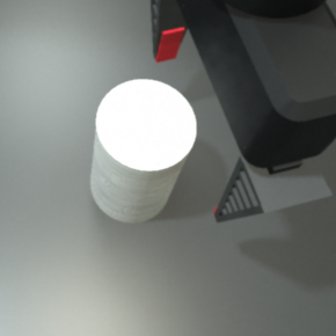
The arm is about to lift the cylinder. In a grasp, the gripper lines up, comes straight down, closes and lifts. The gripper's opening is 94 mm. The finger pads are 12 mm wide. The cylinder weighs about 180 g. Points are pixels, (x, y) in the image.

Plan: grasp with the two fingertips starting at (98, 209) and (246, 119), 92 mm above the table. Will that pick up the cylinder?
No
